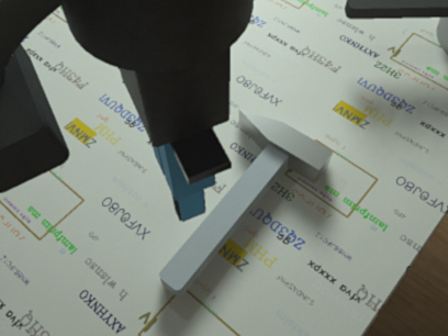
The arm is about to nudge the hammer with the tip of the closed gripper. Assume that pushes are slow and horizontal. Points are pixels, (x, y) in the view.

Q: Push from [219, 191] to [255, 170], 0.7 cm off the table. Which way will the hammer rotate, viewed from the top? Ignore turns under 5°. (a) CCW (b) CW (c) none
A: a
